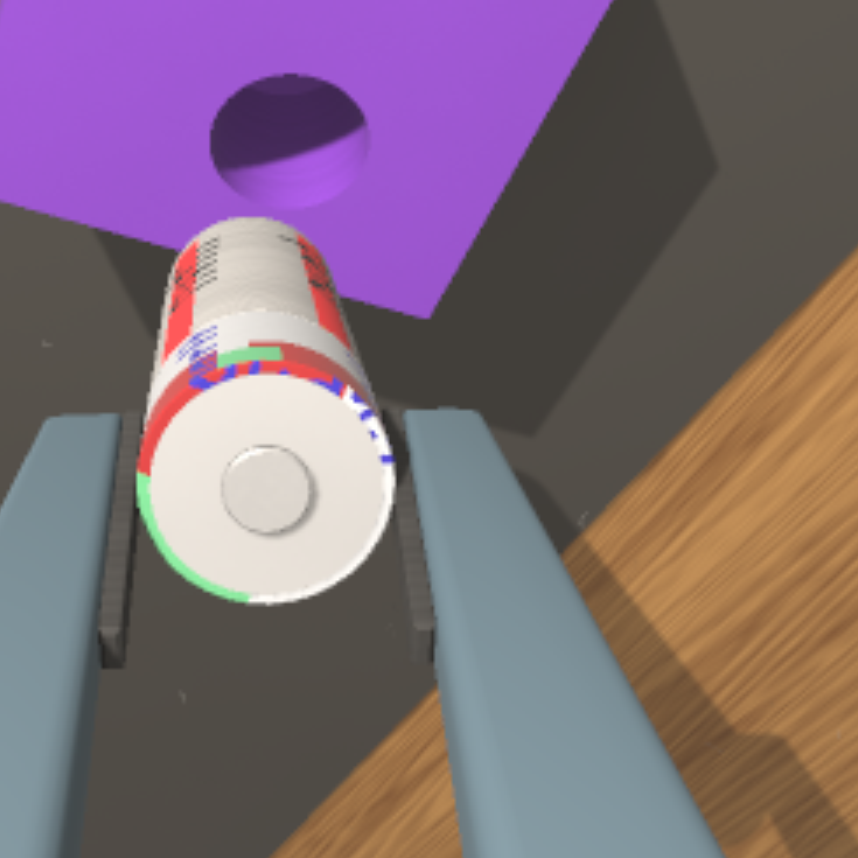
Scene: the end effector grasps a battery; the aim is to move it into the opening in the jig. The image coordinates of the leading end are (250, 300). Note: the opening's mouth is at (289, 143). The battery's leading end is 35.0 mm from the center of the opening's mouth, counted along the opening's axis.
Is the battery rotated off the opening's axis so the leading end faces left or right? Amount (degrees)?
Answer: Left, 2 degrees

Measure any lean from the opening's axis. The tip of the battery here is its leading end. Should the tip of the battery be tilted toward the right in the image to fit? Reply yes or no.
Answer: yes
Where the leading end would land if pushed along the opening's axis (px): (250, 137)
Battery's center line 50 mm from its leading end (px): (260, 416)
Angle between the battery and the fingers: 16 degrees

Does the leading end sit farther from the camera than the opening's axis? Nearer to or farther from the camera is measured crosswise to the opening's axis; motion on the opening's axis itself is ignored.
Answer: No

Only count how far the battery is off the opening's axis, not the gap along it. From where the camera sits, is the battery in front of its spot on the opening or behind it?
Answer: in front

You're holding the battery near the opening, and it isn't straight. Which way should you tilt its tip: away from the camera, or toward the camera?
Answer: toward

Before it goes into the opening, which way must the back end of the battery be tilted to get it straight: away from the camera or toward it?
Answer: The back end must be tilted 28° away from the camera.
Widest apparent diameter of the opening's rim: 160 px
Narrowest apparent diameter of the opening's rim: 134 px
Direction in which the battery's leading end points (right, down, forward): [-0.03, -0.31, 0.95]
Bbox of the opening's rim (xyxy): [209, 74, 369, 208]
